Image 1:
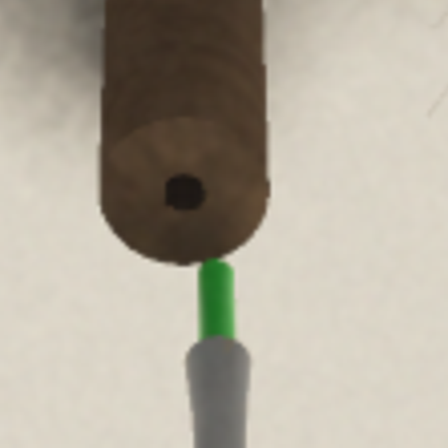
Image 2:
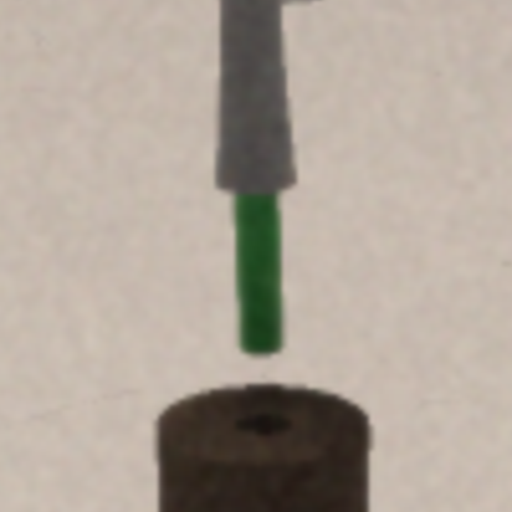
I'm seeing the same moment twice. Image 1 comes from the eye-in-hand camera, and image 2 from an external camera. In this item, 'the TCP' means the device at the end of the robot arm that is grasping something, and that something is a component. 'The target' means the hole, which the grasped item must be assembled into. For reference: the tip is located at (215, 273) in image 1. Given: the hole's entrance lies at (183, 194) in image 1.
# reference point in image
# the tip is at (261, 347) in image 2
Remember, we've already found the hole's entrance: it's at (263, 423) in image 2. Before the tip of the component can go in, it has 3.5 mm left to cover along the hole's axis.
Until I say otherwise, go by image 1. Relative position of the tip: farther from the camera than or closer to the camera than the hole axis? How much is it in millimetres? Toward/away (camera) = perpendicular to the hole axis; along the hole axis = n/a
farther, 6 mm
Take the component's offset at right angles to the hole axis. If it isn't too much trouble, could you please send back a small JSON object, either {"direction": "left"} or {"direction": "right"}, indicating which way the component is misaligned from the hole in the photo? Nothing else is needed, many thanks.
{"direction": "right"}
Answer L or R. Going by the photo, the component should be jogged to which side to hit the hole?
L
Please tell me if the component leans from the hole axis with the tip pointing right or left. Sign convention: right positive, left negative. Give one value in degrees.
0
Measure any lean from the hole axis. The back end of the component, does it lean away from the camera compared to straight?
No
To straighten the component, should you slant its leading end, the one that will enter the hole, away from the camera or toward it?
toward
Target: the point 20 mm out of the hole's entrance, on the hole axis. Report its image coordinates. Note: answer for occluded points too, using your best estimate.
(183, 336)
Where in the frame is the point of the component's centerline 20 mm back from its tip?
(219, 411)
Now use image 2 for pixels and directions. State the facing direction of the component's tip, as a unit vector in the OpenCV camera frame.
[0.02, 0.87, 0.50]
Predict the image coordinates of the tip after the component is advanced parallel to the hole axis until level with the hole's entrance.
(261, 389)
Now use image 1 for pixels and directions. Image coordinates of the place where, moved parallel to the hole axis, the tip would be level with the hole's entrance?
(215, 250)
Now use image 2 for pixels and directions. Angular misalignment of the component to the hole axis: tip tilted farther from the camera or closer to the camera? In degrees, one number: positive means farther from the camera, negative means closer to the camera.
2
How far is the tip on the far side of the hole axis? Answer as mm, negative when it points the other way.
7
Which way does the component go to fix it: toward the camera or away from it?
Toward the camera, 7 mm.
